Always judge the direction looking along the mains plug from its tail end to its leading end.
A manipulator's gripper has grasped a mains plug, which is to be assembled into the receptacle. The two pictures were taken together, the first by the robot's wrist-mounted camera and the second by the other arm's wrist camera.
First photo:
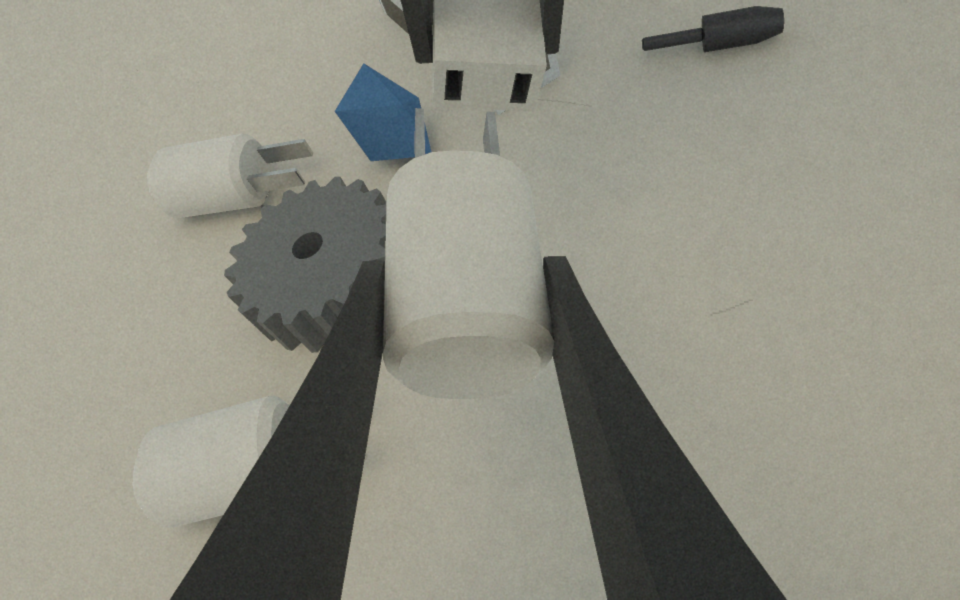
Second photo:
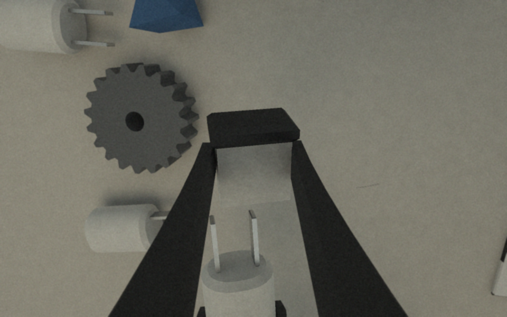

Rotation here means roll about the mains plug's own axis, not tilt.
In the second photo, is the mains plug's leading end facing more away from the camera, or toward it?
Toward

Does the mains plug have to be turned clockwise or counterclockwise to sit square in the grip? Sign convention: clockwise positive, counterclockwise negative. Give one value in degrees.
-6

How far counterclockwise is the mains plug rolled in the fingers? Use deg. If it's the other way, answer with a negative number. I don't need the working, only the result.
-6
